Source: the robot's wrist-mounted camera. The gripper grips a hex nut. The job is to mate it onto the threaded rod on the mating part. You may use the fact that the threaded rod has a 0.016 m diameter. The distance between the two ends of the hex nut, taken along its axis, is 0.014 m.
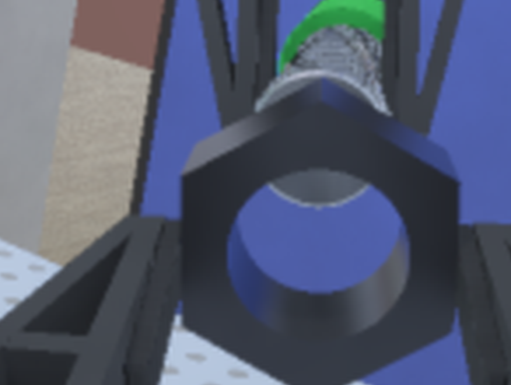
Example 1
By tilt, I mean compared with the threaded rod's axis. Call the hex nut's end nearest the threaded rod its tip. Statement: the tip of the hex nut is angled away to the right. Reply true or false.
false
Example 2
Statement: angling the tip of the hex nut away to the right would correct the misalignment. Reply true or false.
true
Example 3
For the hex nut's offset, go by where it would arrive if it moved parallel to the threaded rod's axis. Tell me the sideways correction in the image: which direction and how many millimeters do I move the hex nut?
Left, 0.6 mm
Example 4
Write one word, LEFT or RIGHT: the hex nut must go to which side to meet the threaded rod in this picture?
LEFT
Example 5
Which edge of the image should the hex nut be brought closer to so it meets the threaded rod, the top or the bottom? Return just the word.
top
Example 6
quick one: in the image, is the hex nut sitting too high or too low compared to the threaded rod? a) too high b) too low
b
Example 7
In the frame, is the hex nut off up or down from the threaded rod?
down
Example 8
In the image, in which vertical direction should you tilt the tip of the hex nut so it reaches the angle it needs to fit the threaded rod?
Down
